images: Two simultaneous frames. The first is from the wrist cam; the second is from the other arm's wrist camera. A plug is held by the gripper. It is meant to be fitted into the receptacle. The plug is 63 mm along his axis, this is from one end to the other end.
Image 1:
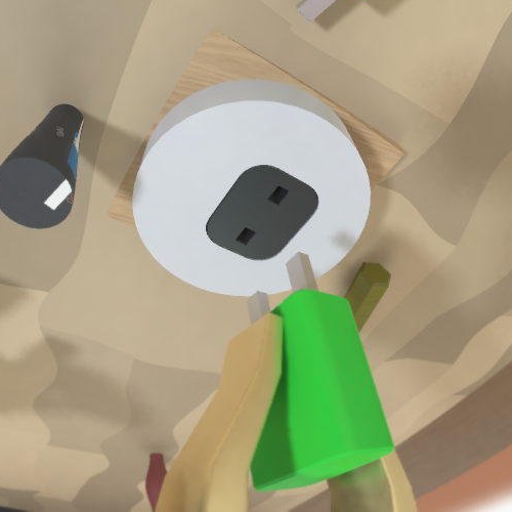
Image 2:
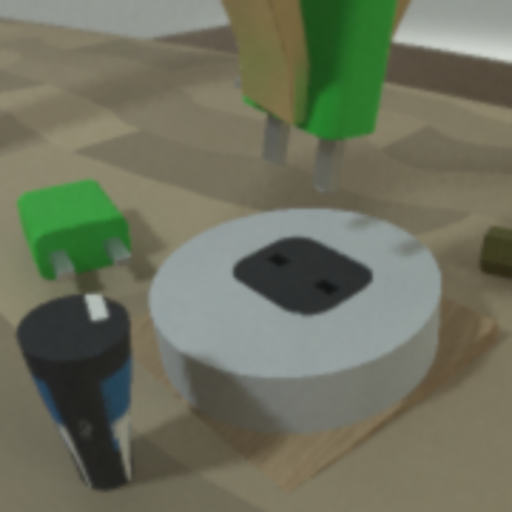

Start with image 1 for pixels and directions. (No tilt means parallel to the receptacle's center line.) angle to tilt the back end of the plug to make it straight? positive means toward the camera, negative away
+10°
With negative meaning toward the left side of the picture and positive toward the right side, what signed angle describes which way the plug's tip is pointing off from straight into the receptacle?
-5°
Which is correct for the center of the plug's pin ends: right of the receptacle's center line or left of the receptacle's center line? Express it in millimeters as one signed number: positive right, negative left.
2
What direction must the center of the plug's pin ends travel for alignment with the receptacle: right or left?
left
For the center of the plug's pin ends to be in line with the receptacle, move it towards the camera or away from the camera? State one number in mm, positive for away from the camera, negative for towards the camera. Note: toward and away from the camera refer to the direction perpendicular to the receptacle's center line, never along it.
-1
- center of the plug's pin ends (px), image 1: [275, 277]
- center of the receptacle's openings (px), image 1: [261, 216]
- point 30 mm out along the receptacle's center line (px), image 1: [267, 273]
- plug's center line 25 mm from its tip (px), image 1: [291, 347]
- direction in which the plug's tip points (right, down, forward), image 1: [-0.21, -0.75, 0.63]
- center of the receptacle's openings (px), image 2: [301, 272]
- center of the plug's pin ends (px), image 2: [297, 175]
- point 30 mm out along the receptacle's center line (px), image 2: [294, 184]
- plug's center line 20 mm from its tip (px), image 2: [307, 108]
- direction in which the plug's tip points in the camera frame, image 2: [-0.14, 0.92, 0.36]
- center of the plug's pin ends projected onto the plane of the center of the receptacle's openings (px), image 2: [304, 268]
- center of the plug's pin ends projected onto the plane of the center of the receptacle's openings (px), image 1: [268, 217]
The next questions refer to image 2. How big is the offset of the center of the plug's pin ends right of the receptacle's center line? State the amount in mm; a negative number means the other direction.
1
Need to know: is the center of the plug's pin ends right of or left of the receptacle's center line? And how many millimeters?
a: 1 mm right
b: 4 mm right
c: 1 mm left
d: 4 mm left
a
